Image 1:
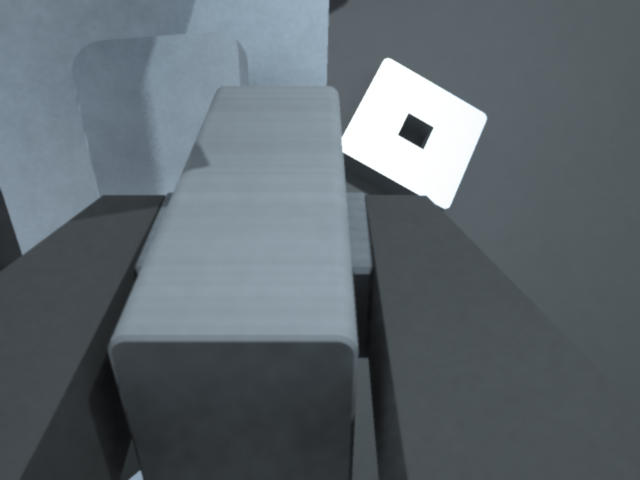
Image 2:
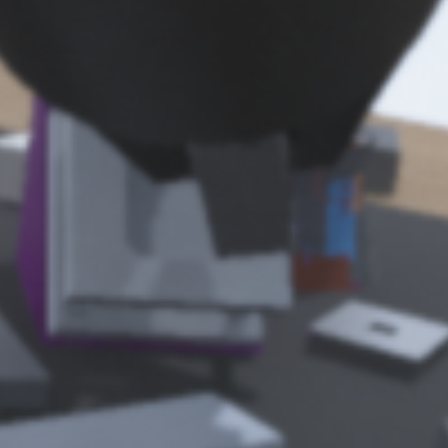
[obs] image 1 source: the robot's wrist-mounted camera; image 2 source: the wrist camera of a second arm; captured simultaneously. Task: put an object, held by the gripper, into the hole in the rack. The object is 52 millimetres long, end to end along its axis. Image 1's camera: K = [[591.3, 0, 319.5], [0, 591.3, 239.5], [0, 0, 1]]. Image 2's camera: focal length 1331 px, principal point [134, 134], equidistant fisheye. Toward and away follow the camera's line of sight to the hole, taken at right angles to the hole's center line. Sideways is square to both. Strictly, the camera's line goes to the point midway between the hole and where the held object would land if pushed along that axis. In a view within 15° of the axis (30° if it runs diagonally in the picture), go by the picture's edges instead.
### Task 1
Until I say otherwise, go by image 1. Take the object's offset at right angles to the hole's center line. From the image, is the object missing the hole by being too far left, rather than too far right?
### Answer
No

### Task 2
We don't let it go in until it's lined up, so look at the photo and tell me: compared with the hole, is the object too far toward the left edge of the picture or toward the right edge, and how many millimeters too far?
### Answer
Toward the right edge, 12.7 mm

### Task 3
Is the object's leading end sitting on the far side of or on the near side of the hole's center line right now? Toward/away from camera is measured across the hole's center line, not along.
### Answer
Far side

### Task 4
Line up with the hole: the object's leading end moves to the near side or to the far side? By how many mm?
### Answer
Near side, 9.0 mm
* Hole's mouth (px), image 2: [178, 196]
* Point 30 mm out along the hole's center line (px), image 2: [214, 135]
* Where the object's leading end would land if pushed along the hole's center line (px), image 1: [270, 147]
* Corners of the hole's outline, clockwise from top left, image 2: [123, 131], [227, 140], [234, 263], [126, 256]
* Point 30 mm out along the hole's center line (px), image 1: [215, 247]
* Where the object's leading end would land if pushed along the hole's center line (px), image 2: [244, 216]
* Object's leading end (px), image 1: [279, 160]
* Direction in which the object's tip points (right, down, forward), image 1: [0.00, -0.55, 0.83]
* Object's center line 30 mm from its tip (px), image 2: [241, 144]

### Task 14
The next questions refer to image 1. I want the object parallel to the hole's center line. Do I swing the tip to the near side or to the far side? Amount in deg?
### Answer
Near side, 8.5°

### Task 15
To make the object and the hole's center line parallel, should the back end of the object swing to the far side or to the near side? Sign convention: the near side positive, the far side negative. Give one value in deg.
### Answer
-8.5
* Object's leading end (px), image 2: [251, 206]
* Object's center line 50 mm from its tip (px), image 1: [246, 424]
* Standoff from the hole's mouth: 5.2 mm

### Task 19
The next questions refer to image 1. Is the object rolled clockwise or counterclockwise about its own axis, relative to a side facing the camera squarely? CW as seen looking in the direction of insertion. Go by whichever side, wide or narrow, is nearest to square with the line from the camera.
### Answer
Counterclockwise
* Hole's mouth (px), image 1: [172, 138]

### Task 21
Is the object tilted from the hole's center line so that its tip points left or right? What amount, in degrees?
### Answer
Right, 18.6°

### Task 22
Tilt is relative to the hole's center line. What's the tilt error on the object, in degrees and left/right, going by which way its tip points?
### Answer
18.6° right
